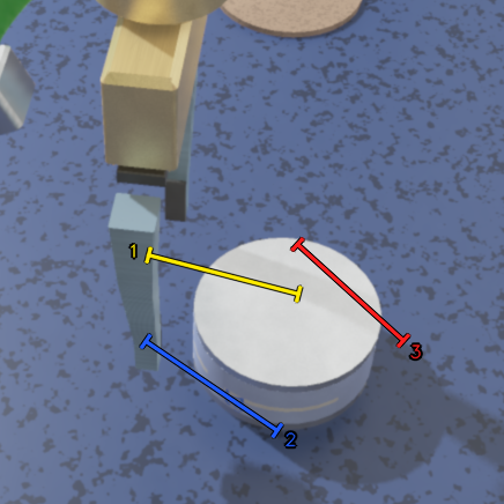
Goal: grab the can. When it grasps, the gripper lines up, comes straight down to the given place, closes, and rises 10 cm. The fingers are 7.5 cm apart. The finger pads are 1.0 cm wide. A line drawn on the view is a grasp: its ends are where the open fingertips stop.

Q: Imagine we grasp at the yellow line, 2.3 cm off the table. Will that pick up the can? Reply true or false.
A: false
